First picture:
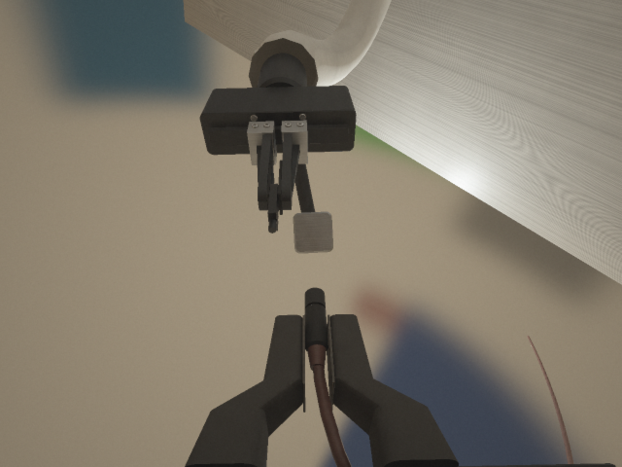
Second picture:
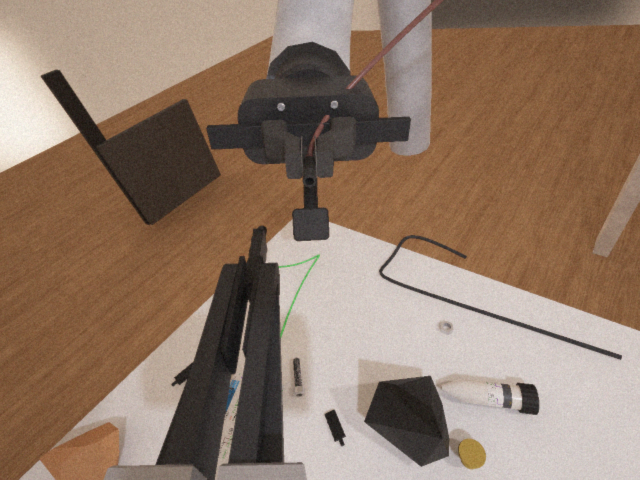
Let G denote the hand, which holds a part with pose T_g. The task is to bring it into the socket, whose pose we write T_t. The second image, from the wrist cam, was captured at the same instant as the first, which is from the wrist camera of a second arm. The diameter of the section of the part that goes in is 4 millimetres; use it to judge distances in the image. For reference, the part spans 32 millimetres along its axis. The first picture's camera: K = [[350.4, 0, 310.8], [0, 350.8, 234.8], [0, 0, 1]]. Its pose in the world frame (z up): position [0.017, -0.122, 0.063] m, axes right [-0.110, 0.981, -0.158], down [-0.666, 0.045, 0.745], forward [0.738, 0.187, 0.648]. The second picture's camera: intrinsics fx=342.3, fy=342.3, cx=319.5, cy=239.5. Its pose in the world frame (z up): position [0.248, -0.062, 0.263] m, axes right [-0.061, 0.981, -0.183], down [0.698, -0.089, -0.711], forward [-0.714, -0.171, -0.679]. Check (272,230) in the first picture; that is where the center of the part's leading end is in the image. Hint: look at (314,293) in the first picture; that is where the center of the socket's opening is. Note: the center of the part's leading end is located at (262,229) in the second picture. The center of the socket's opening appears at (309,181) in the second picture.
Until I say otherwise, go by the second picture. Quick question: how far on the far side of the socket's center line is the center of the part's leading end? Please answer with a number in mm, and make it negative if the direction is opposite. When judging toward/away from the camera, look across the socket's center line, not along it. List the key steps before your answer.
The second picture: leading end at (262,229), socket at (309,181)
The first picture: leading end at (272,230), socket at (314,293)
Let g be the gap along the axis, d the offset away from the second picture's camera, and s the offset to the right in the second picture
s ≈ -20.1 mm
In the second picture it looks 19.1 mm out along the axis: 0.5 g + 0.86 d + 0.1 s = 19.1
In the first picture it looks 31.1 mm out along the axis: 0.73 g + 0.68 d + 0.08 s = 31.1
Solving: g = 47.9 mm, d = -3.3 mm
Answer: -3.3
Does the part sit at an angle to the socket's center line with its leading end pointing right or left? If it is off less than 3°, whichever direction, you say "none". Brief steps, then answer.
Leading end at (262,229)
10 mm back along its center line: (259,246)
If it were straight, that would be at (259,244)
The difference has a component of 0.1 px left
At about 2.61 px/mm, that's 0.1 / 2.61 = 0.0 mm
Its tail end leans asin(0.0 / 10) = 0° that way
Answer: none
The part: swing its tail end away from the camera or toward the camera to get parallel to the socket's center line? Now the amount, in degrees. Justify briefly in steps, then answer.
If it were straight, the part would be seen about 38° from end-on
It's seen about 43° from end-on
Its tail end leans 43 - 38 = 5° away from the camera, so its leading end points toward the camera
Answer: Toward, 5°
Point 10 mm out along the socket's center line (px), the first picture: (314,274)
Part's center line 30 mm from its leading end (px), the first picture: (274,194)
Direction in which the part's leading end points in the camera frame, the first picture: [0.04, 0.67, -0.74]
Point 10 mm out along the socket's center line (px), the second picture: (309,191)
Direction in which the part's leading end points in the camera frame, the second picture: [-0.01, -0.70, 0.72]
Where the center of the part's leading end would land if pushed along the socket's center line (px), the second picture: (271,172)
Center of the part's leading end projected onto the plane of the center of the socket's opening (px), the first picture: (263,306)
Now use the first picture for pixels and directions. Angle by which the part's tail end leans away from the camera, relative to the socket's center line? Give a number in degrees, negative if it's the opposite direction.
-5
